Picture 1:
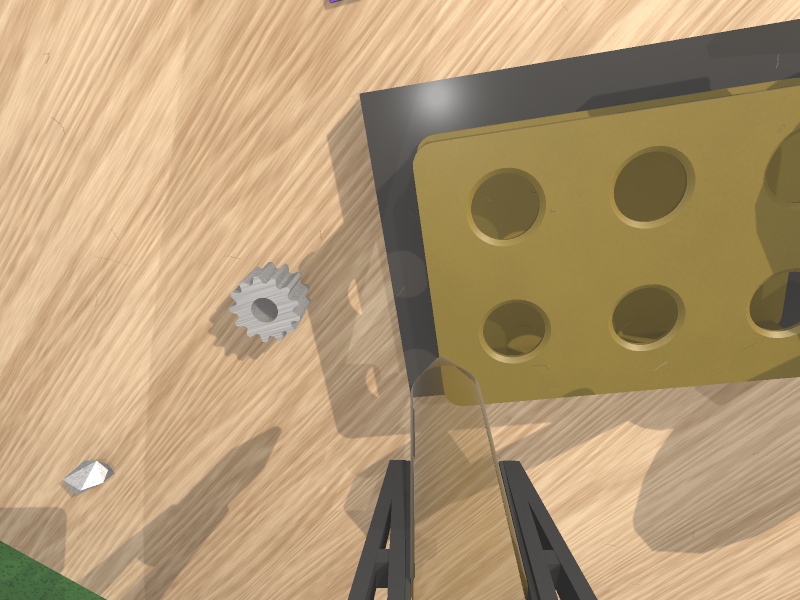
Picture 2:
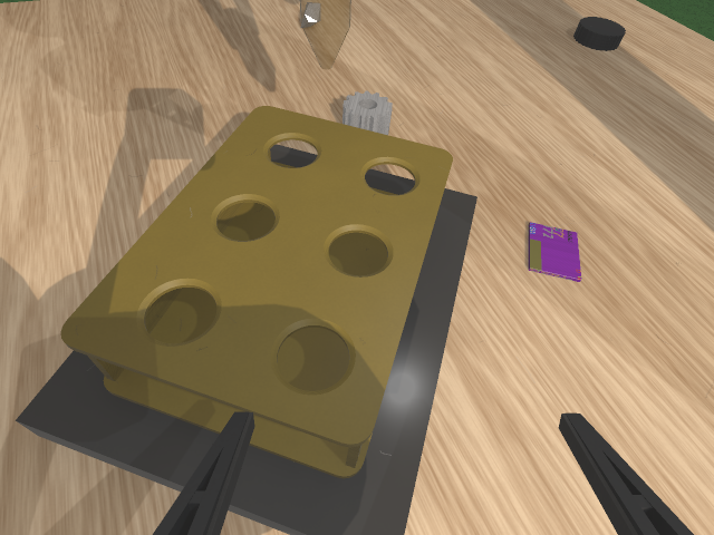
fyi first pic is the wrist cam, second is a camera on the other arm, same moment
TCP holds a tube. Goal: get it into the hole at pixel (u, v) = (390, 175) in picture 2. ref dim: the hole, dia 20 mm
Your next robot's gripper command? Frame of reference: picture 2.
Swing the tube's tail end 3° further from the camera, pivoting on its tip. Shift the tube 28.4 mm to the right and 31.8 mm nearer to the camera. Then push it straight in.
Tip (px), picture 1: [441, 363]
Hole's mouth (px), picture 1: [505, 208]
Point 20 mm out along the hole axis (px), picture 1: [515, 224]
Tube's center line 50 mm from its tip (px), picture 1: [458, 501]
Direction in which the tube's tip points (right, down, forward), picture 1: [0.02, -0.39, 0.92]
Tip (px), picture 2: [326, 66]
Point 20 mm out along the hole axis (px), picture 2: [397, 130]
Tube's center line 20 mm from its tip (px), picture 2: [325, 12]
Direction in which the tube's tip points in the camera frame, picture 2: [-0.05, 0.59, 0.81]
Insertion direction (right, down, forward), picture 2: [-0.07, 0.63, 0.78]
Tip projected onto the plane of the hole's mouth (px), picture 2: [325, 122]
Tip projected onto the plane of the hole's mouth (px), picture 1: [441, 325]

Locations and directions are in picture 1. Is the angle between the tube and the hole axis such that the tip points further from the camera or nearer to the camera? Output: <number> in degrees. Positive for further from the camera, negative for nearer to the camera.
-1
